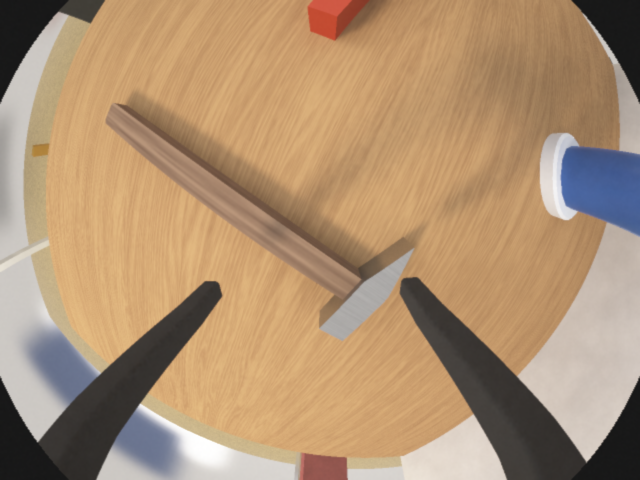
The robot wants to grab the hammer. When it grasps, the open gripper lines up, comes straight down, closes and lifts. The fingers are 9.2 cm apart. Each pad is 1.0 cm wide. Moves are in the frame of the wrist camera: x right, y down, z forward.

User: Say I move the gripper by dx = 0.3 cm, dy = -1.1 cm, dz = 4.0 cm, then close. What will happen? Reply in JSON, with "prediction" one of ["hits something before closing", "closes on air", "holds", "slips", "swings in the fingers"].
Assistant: {"prediction": "hits something before closing"}

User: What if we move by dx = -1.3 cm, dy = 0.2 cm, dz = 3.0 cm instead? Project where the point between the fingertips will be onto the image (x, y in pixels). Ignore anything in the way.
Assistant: (288, 282)

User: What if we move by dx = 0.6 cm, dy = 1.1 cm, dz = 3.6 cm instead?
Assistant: (319, 294)
